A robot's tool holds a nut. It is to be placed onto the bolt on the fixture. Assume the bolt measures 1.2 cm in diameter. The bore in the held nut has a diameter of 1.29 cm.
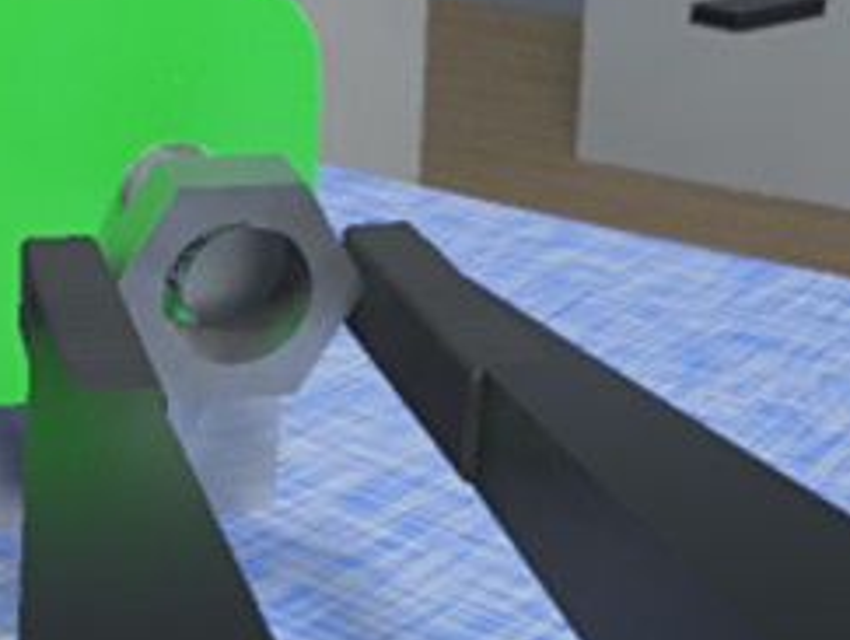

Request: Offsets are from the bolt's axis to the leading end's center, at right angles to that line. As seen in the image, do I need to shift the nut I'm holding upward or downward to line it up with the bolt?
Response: downward
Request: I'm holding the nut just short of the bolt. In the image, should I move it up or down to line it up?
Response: down
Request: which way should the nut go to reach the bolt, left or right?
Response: right
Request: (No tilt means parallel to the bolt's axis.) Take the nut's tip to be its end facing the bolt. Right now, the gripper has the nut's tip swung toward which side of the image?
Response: Right
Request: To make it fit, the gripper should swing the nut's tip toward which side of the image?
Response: Left
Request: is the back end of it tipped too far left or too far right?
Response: left
